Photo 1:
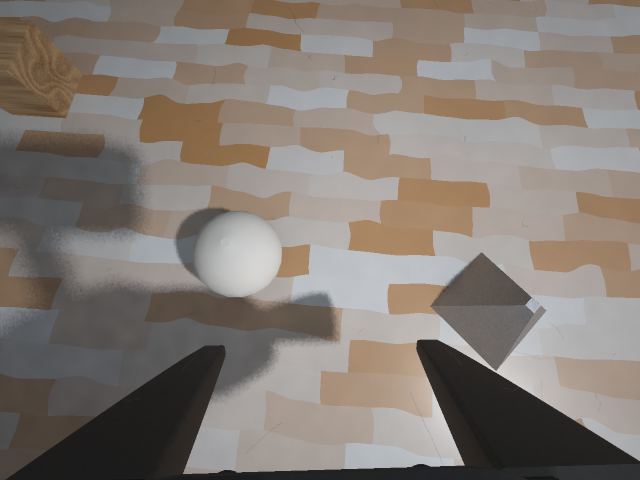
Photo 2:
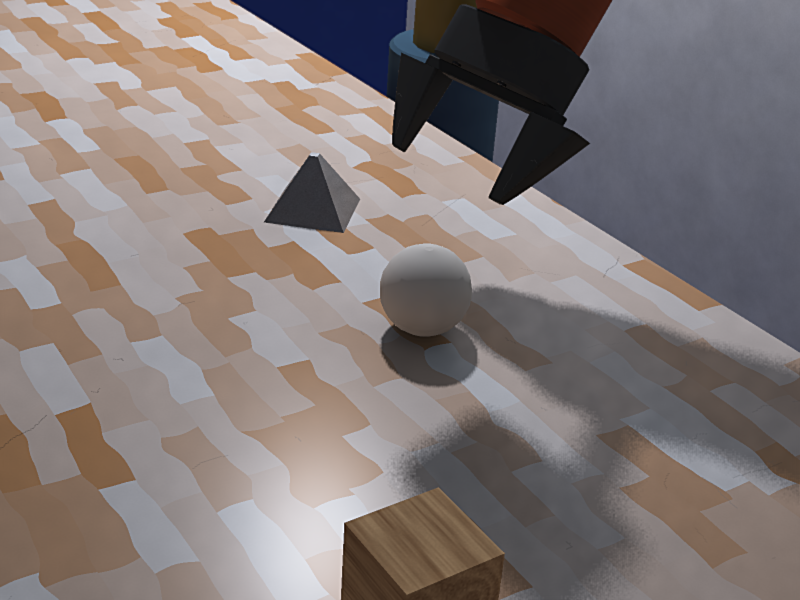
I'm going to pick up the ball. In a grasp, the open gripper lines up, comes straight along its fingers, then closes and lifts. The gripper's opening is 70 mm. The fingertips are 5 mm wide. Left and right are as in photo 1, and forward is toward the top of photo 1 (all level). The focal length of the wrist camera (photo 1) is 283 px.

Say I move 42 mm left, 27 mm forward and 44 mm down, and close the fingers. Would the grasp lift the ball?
No

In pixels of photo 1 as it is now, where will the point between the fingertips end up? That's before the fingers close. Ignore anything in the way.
[244, 286]

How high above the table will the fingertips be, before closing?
13 mm
